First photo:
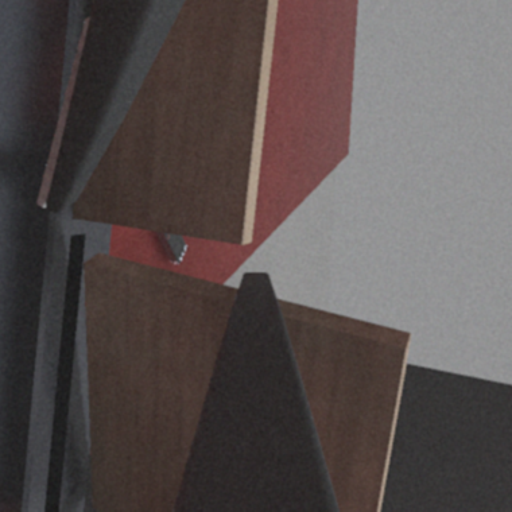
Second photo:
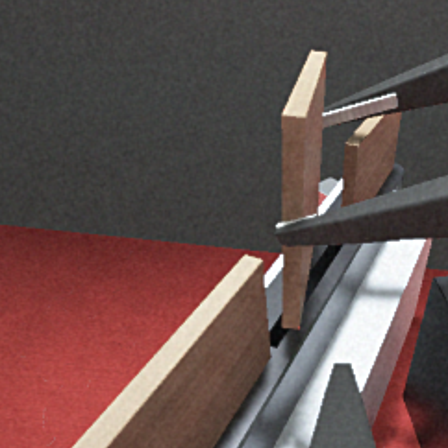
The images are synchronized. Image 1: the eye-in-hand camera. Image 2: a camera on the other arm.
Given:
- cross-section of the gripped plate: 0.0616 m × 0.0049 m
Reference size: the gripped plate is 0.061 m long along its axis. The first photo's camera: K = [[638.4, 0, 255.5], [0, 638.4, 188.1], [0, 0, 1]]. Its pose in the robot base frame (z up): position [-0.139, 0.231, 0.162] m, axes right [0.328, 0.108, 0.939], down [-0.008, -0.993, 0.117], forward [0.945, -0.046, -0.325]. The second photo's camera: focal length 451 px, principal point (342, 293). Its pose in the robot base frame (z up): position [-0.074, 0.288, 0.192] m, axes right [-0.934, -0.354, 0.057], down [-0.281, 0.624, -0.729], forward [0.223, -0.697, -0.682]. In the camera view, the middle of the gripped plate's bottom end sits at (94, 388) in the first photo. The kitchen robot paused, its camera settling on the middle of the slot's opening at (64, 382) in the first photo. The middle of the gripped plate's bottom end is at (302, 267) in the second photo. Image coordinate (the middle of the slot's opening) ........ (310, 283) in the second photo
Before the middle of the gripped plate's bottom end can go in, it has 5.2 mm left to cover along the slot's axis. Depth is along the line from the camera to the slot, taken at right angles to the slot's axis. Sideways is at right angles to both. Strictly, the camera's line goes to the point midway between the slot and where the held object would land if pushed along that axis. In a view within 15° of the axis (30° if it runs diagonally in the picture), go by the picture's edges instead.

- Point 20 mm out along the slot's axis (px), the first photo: (149, 404)
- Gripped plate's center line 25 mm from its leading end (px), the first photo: (202, 425)
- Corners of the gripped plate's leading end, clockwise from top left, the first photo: (82, 262), (98, 252), (104, 492), (91, 508)
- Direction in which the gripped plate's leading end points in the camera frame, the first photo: [-0.93, -0.19, 0.32]
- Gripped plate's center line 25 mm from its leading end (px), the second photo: (304, 201)
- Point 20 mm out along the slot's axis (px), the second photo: (311, 236)
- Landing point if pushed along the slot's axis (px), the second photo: (302, 278)
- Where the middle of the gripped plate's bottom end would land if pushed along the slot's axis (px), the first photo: (73, 383)

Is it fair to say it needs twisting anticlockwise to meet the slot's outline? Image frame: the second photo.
No

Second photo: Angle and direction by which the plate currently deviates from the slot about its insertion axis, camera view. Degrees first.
18° counterclockwise

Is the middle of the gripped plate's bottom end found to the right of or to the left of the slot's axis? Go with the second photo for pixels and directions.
Left

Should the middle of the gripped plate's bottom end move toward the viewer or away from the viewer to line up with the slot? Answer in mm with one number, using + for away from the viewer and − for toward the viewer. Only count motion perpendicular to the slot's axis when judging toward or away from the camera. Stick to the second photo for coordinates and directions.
-2.5

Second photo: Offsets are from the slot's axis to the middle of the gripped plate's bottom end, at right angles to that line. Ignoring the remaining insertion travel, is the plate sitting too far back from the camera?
Yes.

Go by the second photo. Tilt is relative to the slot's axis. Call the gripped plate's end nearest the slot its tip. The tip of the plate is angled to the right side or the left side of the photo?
It is angled to the left side.

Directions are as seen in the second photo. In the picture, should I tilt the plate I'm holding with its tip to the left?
No

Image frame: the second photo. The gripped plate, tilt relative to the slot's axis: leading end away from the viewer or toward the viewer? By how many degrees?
4° toward

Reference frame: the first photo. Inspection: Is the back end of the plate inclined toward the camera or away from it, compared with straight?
The back end is inclined 2° away from the camera.
